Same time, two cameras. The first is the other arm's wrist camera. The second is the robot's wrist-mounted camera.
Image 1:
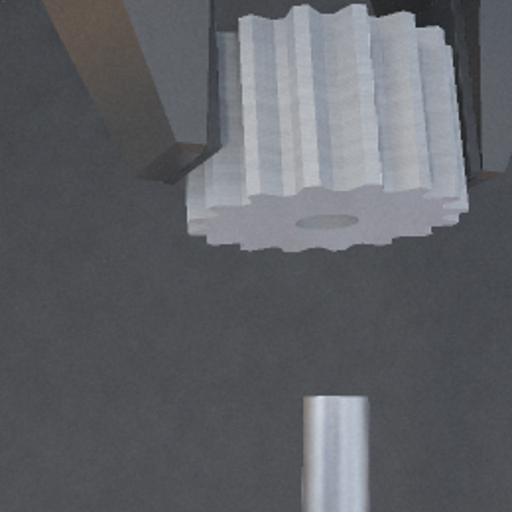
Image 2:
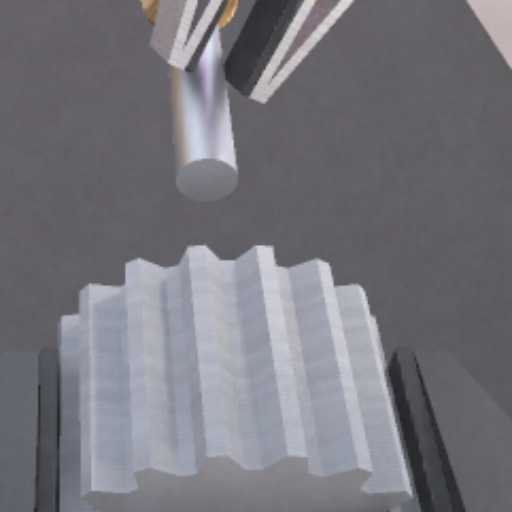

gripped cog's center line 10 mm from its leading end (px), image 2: (223, 420)
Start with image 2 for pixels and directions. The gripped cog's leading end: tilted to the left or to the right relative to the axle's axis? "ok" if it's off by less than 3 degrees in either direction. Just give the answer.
ok
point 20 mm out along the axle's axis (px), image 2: (219, 307)
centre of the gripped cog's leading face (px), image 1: (327, 222)
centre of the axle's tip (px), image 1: (335, 396)
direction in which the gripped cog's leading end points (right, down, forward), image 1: [0.06, 0.96, -0.29]
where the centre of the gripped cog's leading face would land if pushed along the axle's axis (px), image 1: (327, 397)
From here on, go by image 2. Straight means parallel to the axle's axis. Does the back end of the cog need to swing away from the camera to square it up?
No
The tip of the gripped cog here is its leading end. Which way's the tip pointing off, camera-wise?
Toward the camera.
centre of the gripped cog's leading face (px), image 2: (214, 337)
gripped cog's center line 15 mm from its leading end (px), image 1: (319, 112)
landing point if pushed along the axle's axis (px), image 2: (201, 195)
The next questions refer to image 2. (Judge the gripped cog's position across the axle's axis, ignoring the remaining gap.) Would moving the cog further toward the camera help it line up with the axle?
Yes
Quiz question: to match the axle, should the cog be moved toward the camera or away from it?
Toward it
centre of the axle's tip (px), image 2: (207, 180)
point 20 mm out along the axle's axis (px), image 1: (335, 234)
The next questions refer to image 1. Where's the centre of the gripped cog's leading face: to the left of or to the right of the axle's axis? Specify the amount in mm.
1.0 mm left
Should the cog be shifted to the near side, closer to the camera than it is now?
Yes
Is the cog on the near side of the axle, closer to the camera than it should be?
No
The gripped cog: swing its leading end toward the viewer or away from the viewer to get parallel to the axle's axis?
away
